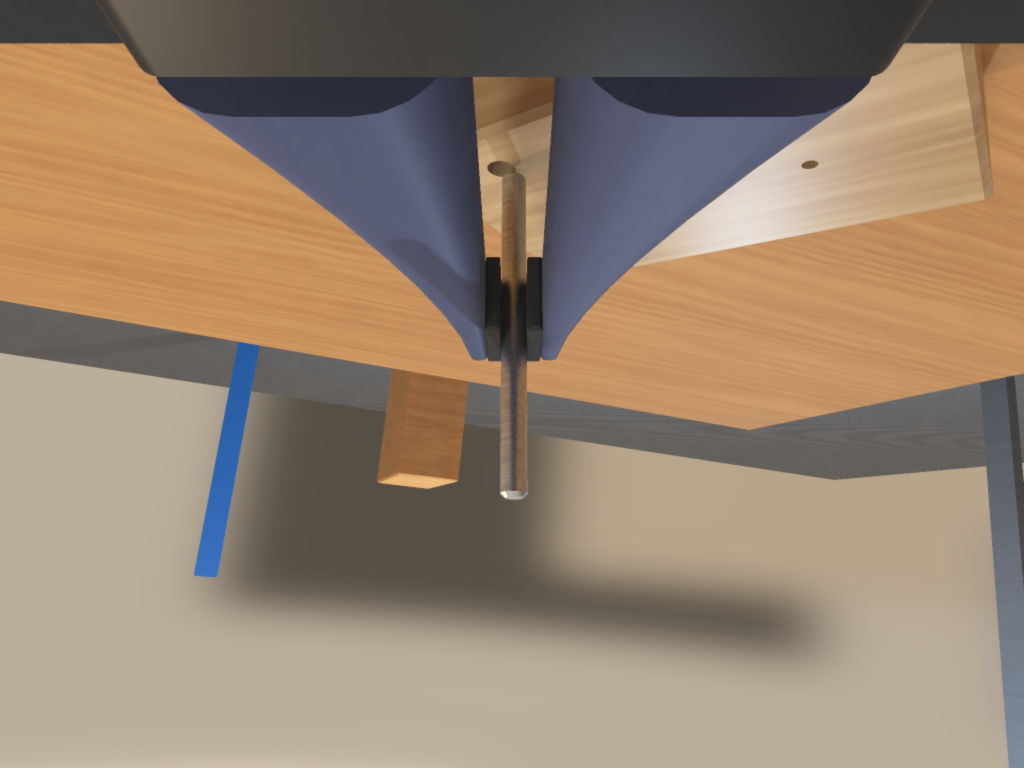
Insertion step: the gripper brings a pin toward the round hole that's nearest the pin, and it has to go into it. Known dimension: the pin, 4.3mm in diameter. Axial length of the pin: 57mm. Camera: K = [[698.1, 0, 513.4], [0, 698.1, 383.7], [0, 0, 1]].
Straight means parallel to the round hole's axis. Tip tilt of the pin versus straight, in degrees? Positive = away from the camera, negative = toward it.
+6°
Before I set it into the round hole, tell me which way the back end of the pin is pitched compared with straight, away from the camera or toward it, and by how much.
Toward the camera by 6°
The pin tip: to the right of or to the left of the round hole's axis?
right
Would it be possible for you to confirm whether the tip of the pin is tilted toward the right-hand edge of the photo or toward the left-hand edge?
It is tilted toward the left-hand edge.
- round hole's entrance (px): (501, 169)
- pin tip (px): (513, 177)
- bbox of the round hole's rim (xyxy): [487, 161, 516, 176]
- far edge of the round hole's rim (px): (501, 176)
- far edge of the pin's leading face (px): (513, 181)
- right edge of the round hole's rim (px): (516, 170)
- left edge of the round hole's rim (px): (487, 167)
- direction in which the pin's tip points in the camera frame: [0.00, -0.94, 0.33]
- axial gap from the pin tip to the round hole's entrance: 1.3 mm
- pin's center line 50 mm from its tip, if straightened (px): (486, 454)
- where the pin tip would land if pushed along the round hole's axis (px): (514, 170)
